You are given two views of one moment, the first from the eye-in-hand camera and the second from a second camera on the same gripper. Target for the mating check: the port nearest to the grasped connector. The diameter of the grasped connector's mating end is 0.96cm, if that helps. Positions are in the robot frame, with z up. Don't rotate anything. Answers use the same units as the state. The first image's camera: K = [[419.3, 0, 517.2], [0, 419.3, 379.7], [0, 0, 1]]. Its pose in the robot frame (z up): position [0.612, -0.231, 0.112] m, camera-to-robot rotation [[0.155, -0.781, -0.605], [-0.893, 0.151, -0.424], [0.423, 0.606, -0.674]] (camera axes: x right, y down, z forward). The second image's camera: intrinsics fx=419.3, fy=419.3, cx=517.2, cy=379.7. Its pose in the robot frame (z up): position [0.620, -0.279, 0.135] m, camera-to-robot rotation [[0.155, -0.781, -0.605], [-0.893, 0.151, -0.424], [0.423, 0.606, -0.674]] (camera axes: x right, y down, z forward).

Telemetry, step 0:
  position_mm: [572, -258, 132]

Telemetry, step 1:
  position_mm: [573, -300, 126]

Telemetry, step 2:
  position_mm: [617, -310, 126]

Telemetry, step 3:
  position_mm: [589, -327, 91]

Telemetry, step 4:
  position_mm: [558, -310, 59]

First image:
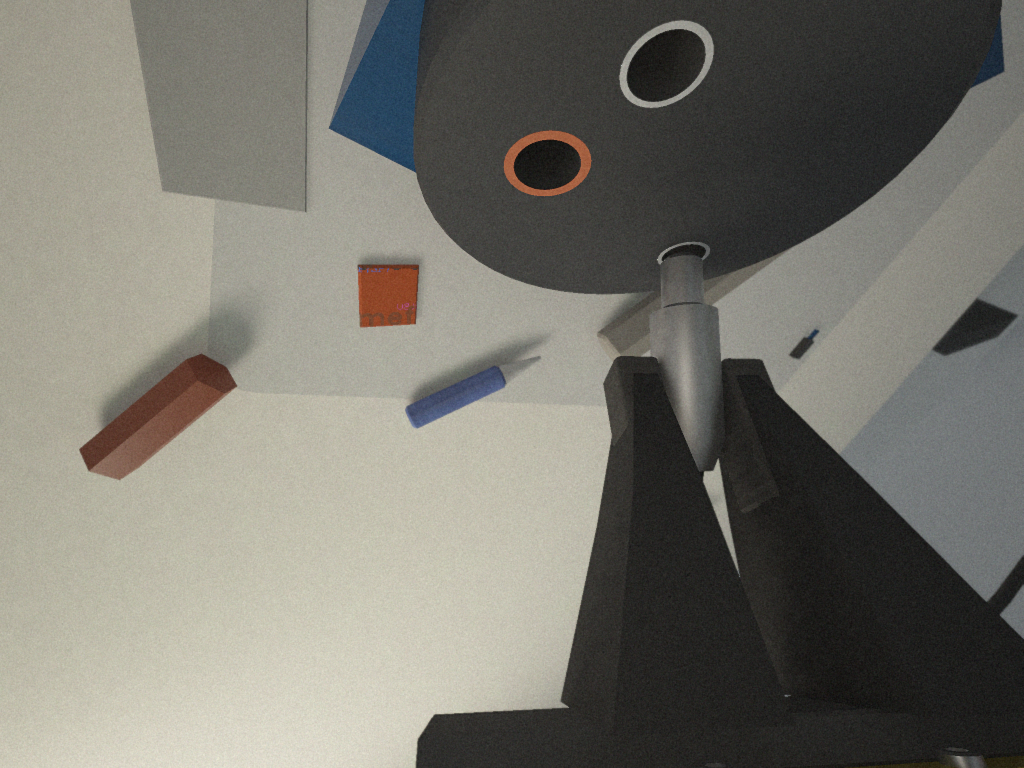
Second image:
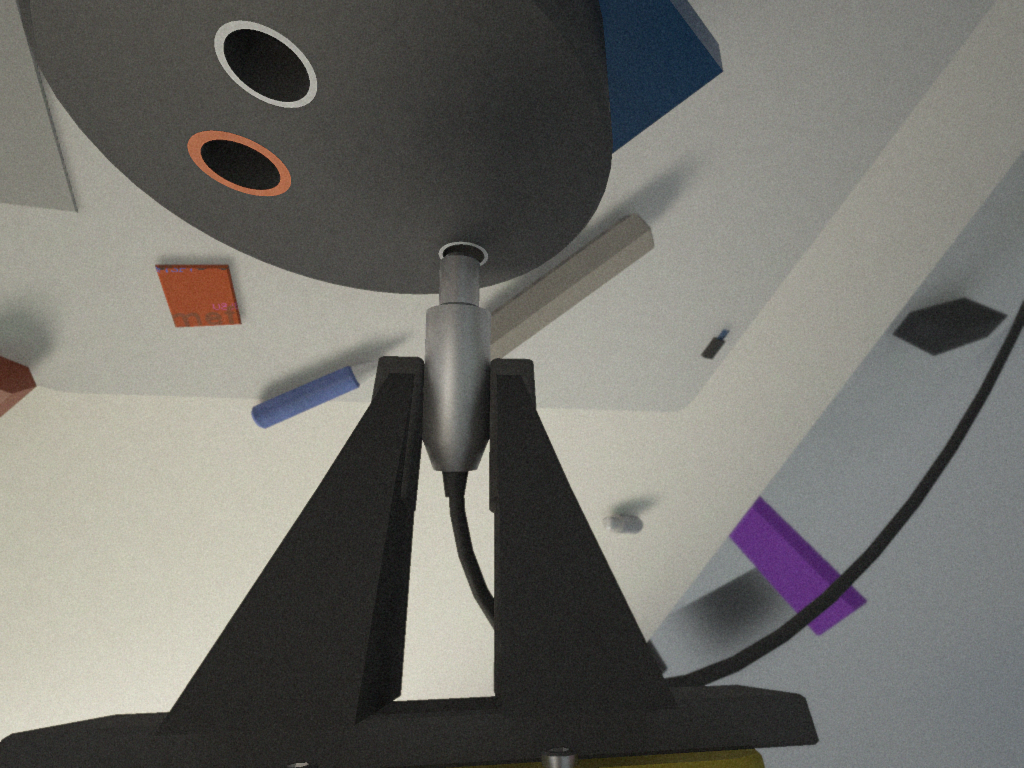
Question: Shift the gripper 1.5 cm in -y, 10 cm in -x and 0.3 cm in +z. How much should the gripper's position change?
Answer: [-100, -15, 3]
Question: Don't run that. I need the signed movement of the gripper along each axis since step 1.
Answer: [-15, -10, -67]
